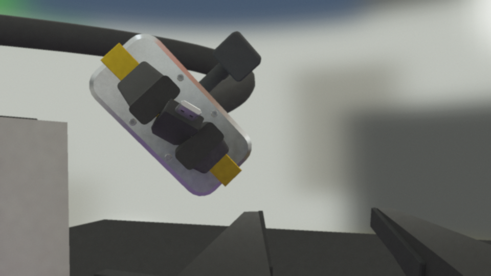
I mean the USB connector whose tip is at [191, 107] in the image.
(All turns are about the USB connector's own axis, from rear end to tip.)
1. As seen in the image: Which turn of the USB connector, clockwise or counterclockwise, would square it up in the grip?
clockwise

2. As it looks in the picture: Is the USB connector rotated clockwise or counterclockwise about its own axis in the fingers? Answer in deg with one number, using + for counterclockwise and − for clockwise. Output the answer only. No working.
17

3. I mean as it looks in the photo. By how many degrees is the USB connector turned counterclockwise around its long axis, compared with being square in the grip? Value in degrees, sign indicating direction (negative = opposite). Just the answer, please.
17

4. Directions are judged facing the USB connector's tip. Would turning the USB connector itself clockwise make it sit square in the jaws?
yes
